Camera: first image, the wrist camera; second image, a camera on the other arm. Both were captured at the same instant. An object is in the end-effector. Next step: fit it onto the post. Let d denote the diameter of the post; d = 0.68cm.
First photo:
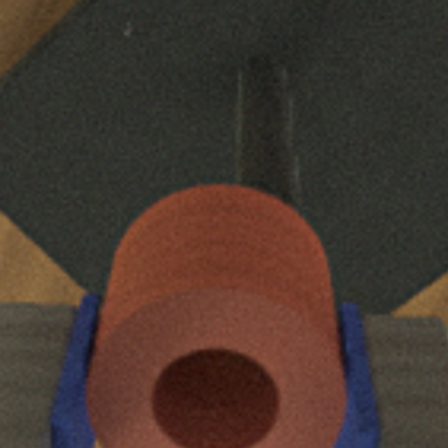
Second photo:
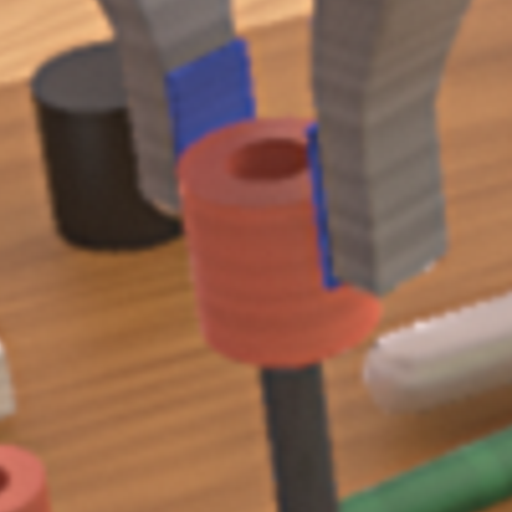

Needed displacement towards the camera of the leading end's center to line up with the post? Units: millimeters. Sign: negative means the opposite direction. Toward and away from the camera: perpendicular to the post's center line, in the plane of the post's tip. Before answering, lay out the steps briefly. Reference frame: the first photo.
The first photo: leading end at (220, 285), post at (272, 280)
The second photo: leading end at (290, 319), post at (288, 355)
Let g be the gap along the axis, d the offset away from the first photo's camera, and s the offset to the right in the first photo
s ≈ -4.6 mm
In the first photo it looks 0.2 mm out along the axis: 0.45 g + 0.89 d + 0.04 s = 0.2
In the second photo it looks 3.5 mm out along the axis: 0.85 g + 0.36 d + 0.38 s = 3.5
Solving: g = 7.6 mm, d = -3.4 mm
=> -3.4
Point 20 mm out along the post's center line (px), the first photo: (278, 399)
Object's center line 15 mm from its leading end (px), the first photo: (216, 379)
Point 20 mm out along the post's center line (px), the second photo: (267, 186)
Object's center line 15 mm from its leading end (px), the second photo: (274, 189)
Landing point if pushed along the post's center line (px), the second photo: (298, 384)
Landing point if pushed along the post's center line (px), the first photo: (221, 245)
